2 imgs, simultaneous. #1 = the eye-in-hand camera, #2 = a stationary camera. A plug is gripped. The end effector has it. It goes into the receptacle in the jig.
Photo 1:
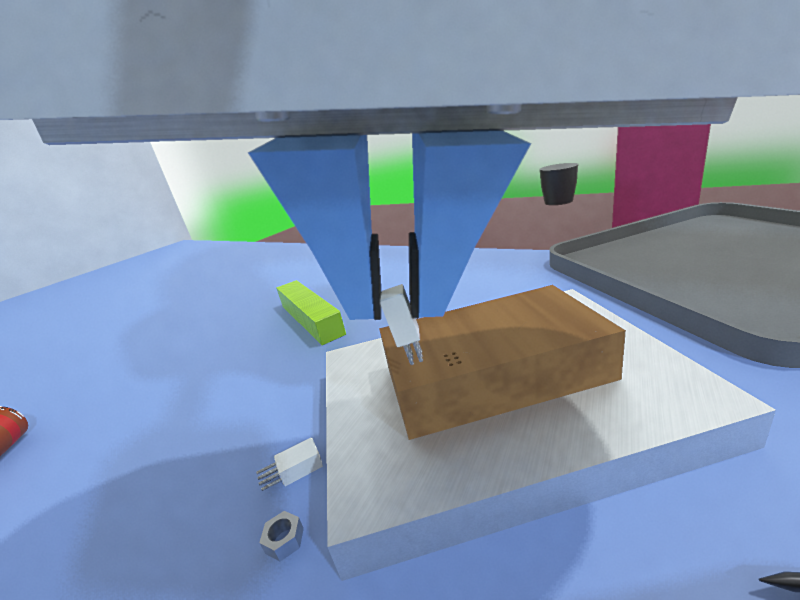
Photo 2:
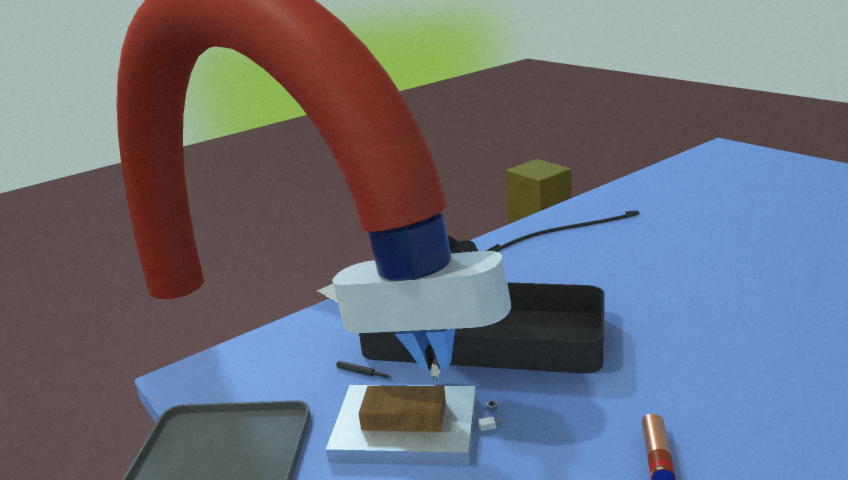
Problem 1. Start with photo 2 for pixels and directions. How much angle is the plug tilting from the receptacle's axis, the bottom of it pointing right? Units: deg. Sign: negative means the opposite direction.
-6.4
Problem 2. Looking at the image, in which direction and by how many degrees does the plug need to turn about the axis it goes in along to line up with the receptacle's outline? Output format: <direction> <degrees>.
counterclockwise 9.7
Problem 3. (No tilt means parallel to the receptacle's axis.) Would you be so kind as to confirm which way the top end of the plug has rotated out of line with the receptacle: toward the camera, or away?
Toward
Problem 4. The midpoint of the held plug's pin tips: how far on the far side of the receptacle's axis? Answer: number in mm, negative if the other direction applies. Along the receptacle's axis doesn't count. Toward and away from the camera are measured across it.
5.5
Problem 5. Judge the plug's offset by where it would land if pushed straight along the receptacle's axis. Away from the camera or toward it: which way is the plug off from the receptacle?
away
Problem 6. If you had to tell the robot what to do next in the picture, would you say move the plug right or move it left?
I'd say move it left.
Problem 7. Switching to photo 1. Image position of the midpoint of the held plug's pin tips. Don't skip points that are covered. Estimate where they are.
(416,358)
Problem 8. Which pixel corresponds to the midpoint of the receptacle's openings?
(452,358)
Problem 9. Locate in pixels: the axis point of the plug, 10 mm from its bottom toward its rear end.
(404,325)
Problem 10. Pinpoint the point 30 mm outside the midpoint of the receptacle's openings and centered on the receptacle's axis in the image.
(438,266)
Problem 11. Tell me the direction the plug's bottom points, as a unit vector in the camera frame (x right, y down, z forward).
[0.33, 0.89, 0.30]
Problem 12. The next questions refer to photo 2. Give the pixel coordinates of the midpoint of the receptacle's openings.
(422,391)
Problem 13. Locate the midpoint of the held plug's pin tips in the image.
(435,378)
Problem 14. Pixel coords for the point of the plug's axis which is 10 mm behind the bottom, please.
(436,370)
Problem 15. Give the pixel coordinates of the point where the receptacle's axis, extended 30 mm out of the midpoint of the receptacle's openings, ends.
(419,363)
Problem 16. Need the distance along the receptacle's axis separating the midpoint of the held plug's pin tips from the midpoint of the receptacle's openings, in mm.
8.6
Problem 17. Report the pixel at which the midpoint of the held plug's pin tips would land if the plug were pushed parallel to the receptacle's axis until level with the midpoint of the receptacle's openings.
(436,386)
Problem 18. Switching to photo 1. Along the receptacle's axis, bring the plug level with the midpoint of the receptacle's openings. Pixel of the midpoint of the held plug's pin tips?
(421,383)
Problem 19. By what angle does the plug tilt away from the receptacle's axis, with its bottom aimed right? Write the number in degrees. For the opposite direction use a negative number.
9.3
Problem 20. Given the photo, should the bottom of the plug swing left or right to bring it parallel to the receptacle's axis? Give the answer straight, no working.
left
